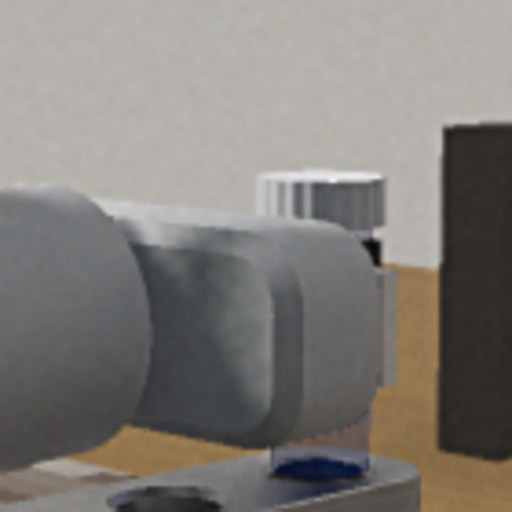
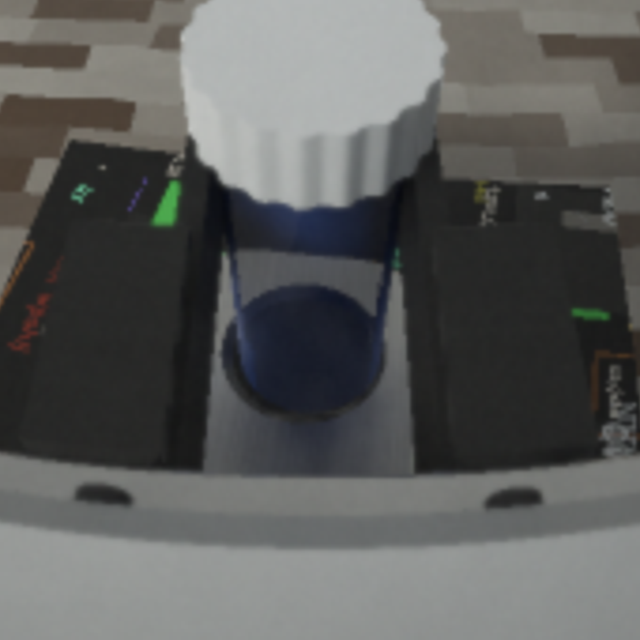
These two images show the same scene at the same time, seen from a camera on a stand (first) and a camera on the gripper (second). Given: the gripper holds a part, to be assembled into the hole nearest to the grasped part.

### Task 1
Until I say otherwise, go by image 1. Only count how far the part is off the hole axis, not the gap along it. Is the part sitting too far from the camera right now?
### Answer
No

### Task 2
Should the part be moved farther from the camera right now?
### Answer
Yes

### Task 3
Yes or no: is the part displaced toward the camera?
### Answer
Yes
